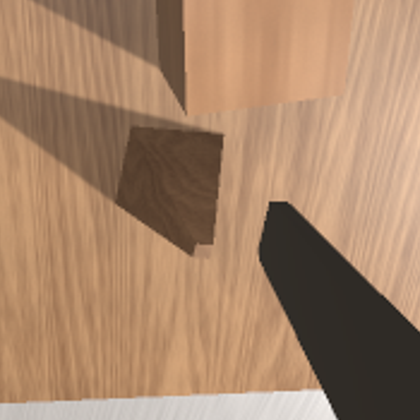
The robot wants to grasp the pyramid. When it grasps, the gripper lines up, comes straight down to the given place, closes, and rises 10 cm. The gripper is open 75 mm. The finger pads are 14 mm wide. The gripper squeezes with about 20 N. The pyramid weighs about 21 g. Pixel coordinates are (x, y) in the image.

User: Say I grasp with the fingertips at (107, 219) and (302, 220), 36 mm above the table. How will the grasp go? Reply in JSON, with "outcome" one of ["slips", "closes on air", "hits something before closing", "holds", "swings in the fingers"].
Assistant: {"outcome": "holds"}
